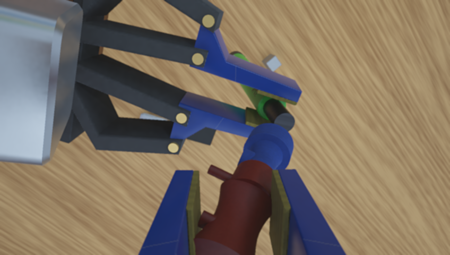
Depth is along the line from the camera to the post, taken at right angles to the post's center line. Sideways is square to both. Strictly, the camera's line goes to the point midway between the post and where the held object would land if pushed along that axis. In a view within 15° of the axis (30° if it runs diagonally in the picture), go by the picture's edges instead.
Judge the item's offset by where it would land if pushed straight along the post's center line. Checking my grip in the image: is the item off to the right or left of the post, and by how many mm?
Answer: Left, 8.6 mm
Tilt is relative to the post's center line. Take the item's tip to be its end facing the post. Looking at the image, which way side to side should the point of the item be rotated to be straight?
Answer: Left
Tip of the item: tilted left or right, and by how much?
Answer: Right by 25°
